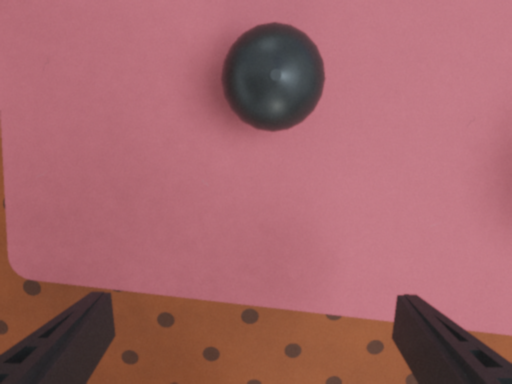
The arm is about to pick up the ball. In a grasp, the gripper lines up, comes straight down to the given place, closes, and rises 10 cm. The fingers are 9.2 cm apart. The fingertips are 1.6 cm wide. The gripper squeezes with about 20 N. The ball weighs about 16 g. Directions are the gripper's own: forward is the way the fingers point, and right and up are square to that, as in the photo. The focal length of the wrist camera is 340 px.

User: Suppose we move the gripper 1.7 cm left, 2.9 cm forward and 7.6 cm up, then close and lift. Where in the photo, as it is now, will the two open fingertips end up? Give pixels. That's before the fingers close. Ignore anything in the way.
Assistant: [78, 77] and [336, 80]

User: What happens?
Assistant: It's held firmly, and lifts cleanly.
